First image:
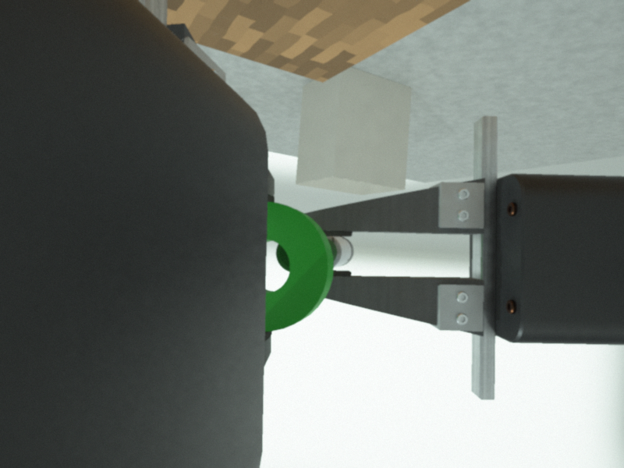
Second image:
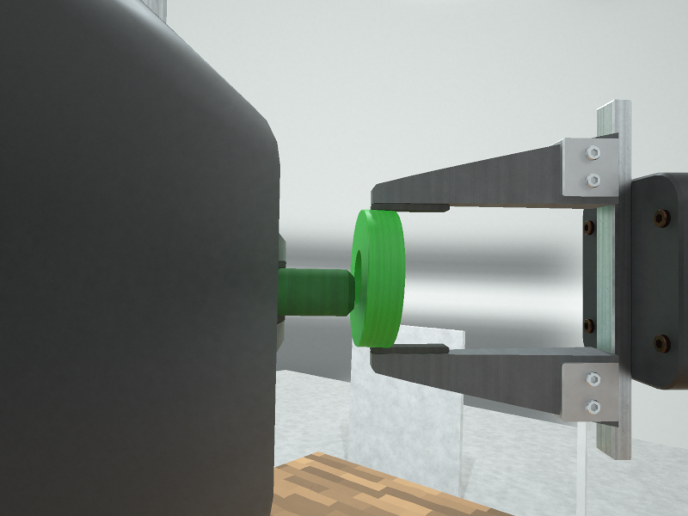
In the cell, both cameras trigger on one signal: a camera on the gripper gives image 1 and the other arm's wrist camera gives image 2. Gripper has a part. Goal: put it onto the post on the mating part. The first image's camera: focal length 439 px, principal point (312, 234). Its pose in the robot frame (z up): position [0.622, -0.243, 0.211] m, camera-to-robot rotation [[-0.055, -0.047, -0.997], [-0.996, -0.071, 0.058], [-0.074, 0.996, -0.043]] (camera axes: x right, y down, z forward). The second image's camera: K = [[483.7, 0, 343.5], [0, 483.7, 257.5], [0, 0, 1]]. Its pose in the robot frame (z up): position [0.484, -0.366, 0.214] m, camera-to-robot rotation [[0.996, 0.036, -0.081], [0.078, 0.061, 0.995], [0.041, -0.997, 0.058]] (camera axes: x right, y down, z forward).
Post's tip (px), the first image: (293, 253)
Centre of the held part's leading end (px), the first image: (274, 265)
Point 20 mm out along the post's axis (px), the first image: (276, 254)
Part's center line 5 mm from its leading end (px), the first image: (269, 265)
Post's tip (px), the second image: (353, 292)
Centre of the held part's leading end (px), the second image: (357, 277)
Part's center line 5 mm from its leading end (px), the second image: (374, 278)
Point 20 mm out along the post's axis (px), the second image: (423, 294)
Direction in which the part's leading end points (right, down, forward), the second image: [-0.99, -0.05, -0.10]
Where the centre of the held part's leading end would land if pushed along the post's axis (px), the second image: (352, 277)
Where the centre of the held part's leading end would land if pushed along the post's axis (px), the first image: (275, 265)
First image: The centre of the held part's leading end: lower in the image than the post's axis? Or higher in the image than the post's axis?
Lower
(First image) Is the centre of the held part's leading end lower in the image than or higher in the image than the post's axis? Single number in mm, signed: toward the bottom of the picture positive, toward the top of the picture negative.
3.5
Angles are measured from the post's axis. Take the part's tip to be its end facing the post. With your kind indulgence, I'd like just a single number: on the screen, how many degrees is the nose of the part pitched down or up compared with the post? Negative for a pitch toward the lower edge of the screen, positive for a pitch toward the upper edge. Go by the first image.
-2°
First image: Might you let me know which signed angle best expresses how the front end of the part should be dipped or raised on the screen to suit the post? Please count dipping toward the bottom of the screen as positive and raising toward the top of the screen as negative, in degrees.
-2°
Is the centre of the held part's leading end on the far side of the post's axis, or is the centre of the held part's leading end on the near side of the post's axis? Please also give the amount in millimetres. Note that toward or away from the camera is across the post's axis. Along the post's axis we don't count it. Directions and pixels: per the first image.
6.4 mm to the far side
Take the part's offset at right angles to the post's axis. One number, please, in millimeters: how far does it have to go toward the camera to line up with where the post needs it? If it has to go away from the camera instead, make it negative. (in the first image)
+6.4 mm
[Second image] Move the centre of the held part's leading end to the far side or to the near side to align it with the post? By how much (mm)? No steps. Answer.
5.8 mm to the near side
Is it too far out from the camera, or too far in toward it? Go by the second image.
Too far out from the camera, 5.8 mm.
